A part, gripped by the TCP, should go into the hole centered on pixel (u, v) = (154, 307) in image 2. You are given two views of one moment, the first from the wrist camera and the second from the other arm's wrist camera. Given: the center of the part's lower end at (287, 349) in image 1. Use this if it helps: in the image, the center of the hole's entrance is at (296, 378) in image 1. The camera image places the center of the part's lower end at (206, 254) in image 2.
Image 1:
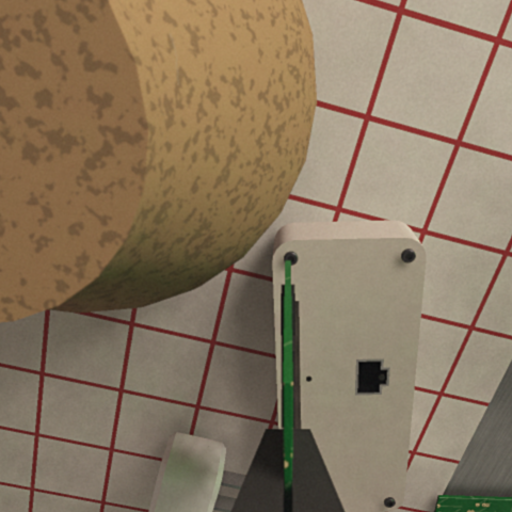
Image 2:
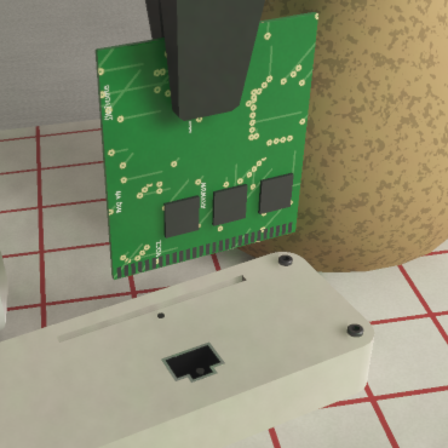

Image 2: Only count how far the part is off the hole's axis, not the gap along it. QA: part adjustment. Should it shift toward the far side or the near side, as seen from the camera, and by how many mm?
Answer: Near side, 9.2 mm
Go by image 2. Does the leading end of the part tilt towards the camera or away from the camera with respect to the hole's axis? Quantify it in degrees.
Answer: Towards, 1 degree
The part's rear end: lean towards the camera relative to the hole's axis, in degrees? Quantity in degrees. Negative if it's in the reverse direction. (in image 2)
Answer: -1
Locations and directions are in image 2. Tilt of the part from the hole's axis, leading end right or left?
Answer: Left
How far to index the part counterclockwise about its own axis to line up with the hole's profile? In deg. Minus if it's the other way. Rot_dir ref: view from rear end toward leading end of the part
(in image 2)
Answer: 1
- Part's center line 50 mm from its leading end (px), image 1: (287, 465)
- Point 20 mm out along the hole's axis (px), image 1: (297, 417)
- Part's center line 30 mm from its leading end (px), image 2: (208, 157)
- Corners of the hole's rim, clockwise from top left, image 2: (56, 336), (242, 274), (247, 280), (59, 342)
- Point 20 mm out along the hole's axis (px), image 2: (150, 249)
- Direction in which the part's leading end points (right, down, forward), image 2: [0.02, 0.79, 0.61]
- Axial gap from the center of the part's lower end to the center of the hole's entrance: 10.7 mm
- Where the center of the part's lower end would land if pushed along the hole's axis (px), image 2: (207, 284)
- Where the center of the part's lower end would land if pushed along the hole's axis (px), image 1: (287, 332)
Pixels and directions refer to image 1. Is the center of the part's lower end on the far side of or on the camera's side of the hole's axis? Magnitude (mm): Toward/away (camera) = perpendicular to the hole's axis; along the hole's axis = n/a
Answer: Camera's side, 17.6 mm
